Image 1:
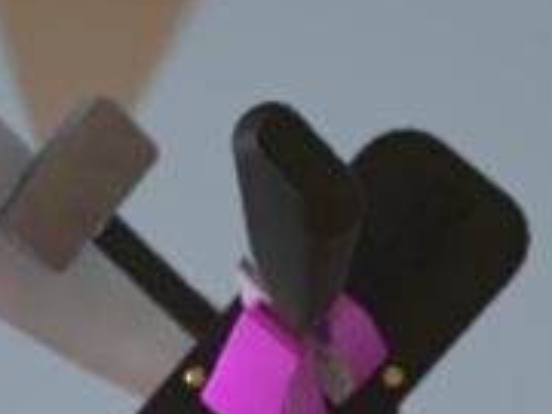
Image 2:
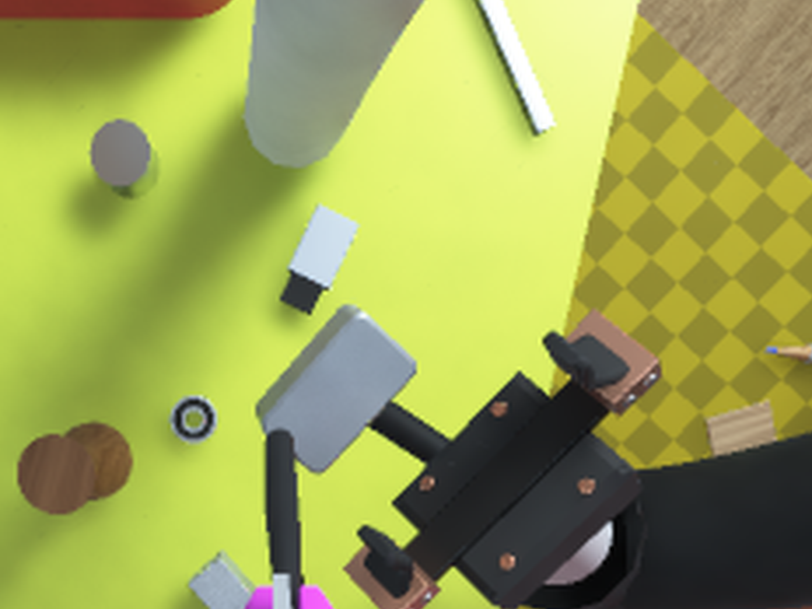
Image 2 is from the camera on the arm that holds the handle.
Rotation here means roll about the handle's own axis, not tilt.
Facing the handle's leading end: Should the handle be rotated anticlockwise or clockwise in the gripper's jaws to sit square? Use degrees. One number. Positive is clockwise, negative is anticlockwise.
-7
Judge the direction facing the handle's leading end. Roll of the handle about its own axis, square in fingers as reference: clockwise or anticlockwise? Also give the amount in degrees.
7° clockwise
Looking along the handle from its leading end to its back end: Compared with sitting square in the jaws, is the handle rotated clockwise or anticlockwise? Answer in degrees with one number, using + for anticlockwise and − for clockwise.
-7
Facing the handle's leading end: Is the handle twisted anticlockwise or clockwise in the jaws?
Clockwise
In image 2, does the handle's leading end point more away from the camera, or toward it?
Away
